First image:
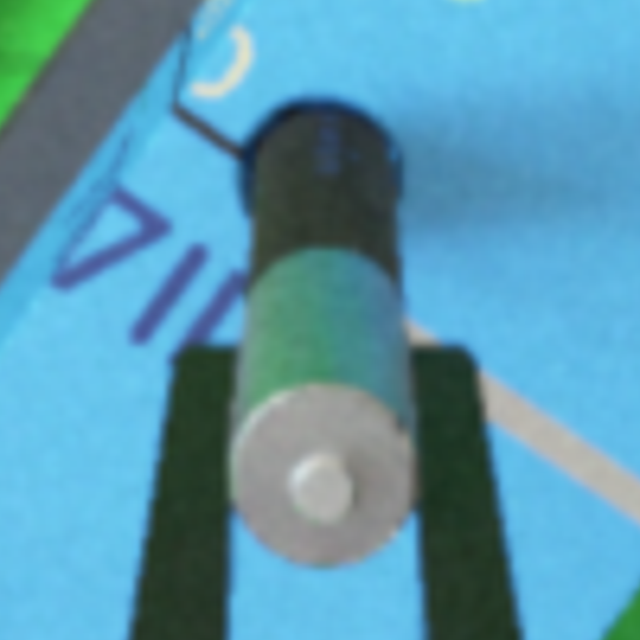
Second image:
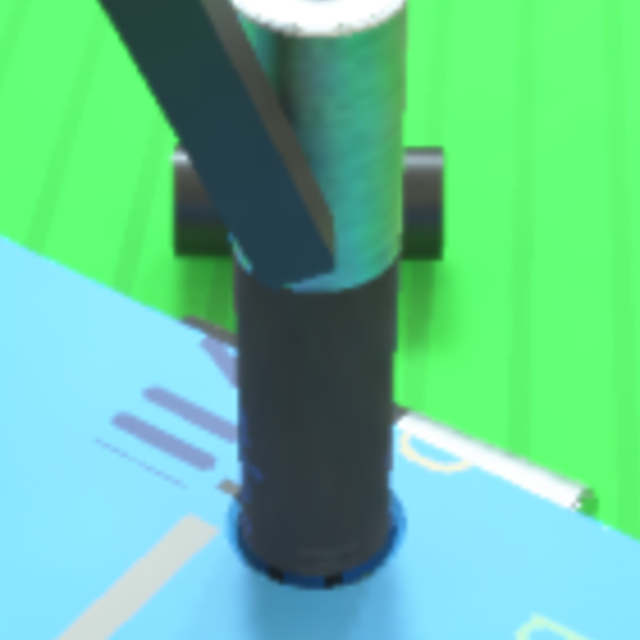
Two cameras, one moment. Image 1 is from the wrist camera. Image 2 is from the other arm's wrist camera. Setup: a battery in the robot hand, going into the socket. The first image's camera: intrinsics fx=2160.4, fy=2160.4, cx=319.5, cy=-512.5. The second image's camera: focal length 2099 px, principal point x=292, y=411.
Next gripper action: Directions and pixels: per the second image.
It's lined up and straight, so slide it straight in.
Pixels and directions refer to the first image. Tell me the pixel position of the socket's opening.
x=319, y=175
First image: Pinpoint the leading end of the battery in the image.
x=324, y=177
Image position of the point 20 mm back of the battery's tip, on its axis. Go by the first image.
x=324, y=291
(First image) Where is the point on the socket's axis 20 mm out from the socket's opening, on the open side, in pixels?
x=318, y=290
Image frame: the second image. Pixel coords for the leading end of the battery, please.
x=315, y=525
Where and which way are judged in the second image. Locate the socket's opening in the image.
x=315, y=522
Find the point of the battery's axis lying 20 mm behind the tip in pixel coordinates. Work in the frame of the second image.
x=316, y=307
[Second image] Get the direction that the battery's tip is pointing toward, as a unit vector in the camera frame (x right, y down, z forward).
[0.00, 0.73, 0.68]
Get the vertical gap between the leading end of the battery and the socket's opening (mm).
0.2 mm
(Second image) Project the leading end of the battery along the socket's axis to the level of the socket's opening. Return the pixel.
x=315, y=526
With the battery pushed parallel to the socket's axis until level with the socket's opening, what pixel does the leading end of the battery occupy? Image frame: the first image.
x=324, y=176
